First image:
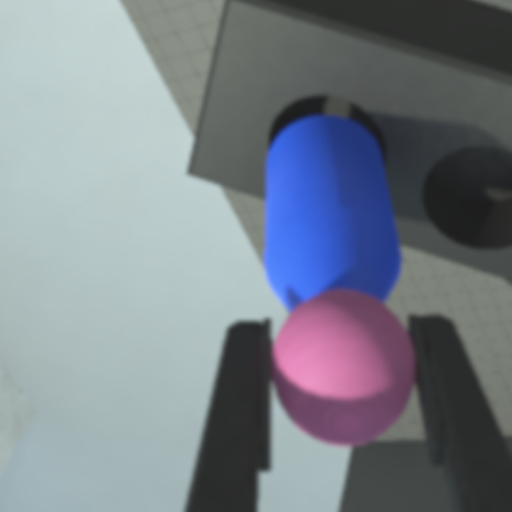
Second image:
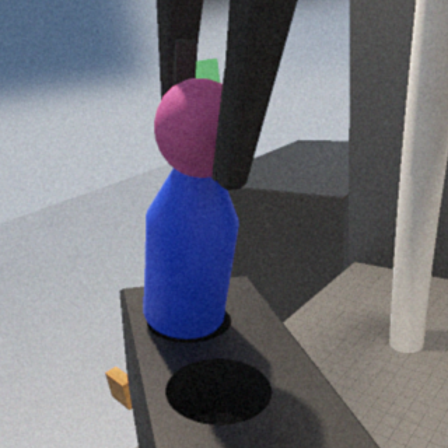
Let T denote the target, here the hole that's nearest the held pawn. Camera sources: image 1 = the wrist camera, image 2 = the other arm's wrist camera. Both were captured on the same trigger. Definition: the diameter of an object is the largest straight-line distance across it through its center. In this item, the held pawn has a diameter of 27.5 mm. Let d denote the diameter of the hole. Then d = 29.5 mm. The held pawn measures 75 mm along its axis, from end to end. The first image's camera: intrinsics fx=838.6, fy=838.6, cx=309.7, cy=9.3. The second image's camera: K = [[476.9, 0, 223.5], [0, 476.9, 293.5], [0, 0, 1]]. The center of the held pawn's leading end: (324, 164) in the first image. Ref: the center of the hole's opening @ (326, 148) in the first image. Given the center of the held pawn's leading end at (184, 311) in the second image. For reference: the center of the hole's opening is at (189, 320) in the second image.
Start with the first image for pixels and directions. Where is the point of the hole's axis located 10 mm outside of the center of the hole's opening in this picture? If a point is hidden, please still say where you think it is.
(319, 171)
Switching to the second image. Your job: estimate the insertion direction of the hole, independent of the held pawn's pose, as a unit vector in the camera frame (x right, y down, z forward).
[-0.02, 0.90, 0.44]
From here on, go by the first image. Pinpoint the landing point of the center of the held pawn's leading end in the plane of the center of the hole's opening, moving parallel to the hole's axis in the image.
(327, 156)
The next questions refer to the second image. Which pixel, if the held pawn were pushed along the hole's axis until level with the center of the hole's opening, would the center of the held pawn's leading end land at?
(184, 321)
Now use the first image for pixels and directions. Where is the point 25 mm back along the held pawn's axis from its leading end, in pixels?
(330, 228)
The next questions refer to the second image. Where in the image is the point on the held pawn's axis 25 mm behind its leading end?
(189, 250)
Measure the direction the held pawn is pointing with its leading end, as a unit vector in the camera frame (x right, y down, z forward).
[-0.12, 0.78, 0.61]
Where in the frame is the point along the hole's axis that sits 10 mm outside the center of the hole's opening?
(188, 294)
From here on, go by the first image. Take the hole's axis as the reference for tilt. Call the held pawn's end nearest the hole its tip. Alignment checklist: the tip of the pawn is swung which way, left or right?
left
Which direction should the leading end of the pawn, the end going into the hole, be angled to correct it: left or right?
right
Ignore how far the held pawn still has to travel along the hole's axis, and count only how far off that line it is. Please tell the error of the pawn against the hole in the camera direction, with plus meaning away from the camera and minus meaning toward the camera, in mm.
+2 mm
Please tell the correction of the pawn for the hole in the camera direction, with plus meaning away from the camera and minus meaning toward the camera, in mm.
-2 mm
